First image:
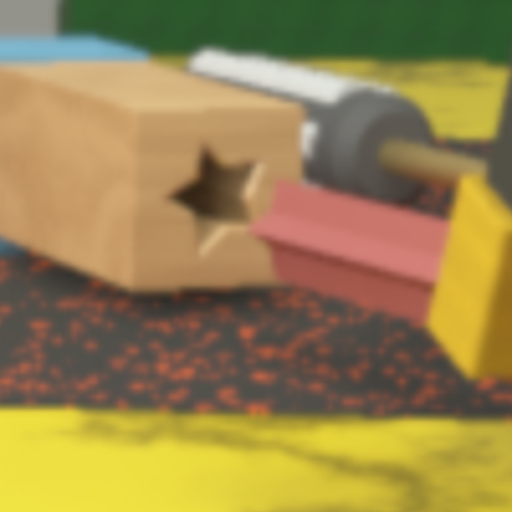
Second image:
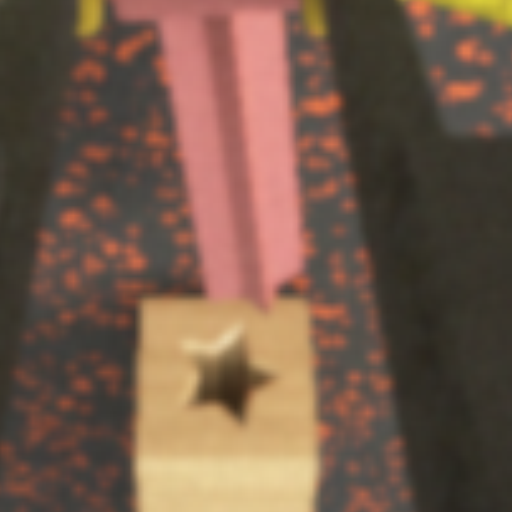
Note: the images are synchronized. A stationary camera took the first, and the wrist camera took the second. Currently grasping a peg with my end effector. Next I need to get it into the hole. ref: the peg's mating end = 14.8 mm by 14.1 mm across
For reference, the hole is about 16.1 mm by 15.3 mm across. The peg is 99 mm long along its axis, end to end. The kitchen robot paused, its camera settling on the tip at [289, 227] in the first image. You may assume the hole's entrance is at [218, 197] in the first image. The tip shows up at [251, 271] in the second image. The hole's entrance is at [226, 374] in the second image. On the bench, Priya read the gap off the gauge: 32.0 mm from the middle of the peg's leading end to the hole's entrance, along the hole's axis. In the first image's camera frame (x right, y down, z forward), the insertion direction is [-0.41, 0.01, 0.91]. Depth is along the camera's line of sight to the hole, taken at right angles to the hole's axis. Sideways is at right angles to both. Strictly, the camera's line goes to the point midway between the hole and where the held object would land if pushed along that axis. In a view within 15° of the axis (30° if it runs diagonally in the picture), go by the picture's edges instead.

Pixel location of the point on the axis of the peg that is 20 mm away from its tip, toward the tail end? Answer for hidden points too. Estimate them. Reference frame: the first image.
[361, 247]
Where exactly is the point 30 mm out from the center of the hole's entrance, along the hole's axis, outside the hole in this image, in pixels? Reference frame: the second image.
[228, 277]
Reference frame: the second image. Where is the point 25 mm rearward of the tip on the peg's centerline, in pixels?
[238, 175]
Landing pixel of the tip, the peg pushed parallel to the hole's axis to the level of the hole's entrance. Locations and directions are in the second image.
[246, 376]
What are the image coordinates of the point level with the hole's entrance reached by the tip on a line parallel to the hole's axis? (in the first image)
[199, 196]
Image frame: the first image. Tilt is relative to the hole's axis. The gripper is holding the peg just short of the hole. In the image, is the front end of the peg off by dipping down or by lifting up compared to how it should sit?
down
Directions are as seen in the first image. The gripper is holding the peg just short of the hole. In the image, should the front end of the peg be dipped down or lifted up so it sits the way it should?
up
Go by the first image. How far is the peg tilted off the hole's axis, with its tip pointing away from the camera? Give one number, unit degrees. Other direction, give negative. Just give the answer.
-5
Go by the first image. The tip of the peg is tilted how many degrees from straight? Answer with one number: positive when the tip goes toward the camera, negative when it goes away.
+5°
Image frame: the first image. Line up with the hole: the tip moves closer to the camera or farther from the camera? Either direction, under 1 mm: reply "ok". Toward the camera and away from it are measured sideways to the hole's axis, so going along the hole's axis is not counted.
farther
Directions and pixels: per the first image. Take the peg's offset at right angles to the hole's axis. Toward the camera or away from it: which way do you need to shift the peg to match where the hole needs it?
Away
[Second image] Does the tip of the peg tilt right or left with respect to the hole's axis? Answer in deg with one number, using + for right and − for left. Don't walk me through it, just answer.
5
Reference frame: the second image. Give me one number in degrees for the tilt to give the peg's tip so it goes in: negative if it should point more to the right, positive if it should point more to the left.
+5°
